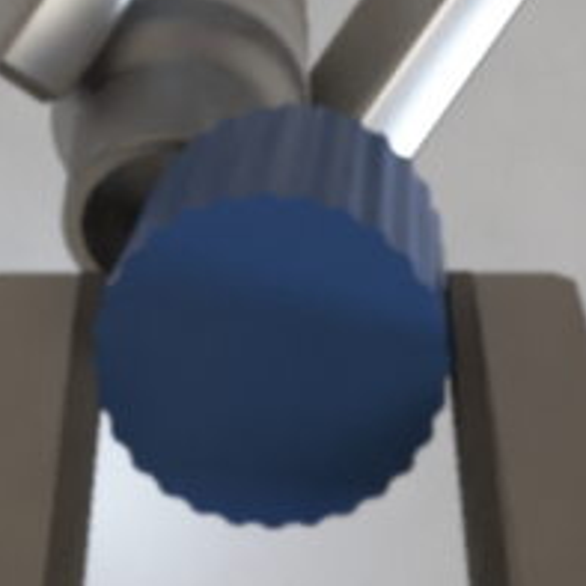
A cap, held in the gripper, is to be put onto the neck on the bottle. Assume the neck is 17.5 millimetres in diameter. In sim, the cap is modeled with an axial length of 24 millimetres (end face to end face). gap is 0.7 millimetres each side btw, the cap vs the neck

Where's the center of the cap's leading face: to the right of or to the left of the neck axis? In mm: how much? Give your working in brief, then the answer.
Leading end at (292, 250), neck at (171, 228)
Gap along the axis ≈ 6.2 mm
Pushed straight on, it lands at (291, 203)
Its miss has a component of 119.4 px to the right
Scale that way ≈ 12.77 px/mm
Offset = 119.4 / 12.77 = 9.4 mm
=> 9.4 mm right
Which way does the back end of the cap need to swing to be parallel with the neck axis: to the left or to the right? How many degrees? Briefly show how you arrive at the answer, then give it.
Leading end at (292, 250)
20 mm back along its center line: (273, 343)
If it were straight, that would be at (294, 429)
The difference has a component of 24.9 px to the left
At about 15.14 px/mm, that's 24.9 / 15.14 = 1.6 mm
Its back end leans asin(1.6 / 20) = 5° that way, so its leading end points to the right
=> 5° right
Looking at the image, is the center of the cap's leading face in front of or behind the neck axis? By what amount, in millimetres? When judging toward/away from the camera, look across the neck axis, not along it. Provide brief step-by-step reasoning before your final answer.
Leading end at (292, 250), neck at (171, 228)
Gap along the axis ≈ 6.2 mm
Pushed straight on, it lands at (291, 203)
Its miss has a component of 29.1 px toward the viewer
Scale that way ≈ 10.37 px/mm
Offset = 29.1 / 10.37 = 2.8 mm
=> 2.8 mm in front
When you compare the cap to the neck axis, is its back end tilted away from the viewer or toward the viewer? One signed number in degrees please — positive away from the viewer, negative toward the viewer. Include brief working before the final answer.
If it were straight, the cap would be seen about 37° from end-on
It's seen about 18° from end-on
Its back end leans 37 - 18 = 19° toward the viewer, so its leading end points away from the viewer
=> -19
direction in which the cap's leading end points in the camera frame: [0.07, -0.29, 0.95]
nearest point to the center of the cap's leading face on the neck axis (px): (168, 276)
